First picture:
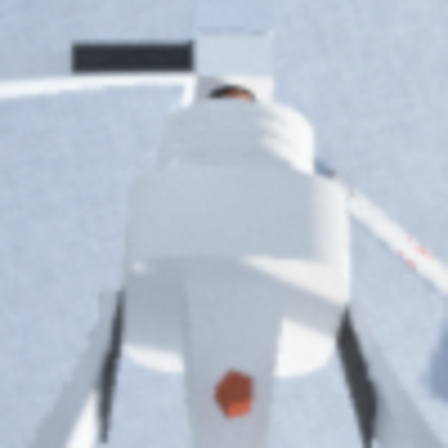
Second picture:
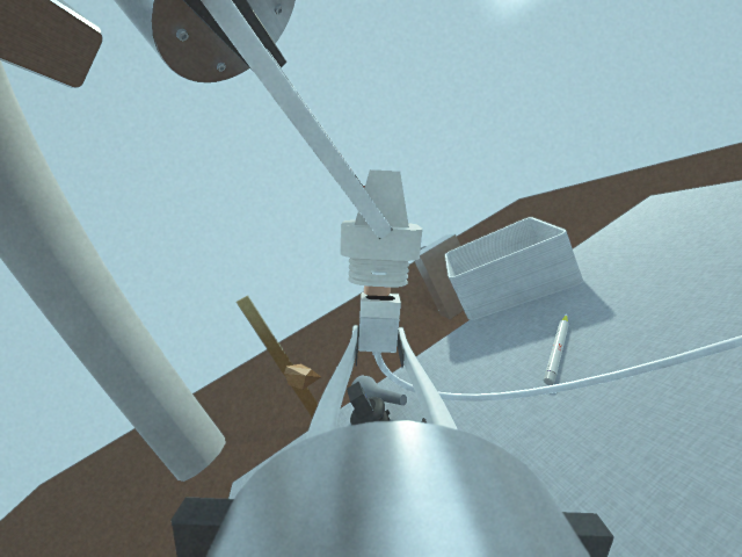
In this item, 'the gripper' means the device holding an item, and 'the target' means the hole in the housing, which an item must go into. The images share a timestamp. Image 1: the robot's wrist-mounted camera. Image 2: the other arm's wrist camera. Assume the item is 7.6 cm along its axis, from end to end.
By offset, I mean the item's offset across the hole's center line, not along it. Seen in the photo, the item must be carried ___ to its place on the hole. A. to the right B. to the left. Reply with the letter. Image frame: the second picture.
A

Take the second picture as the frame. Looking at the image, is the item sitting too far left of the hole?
Yes

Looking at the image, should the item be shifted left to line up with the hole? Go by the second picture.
No
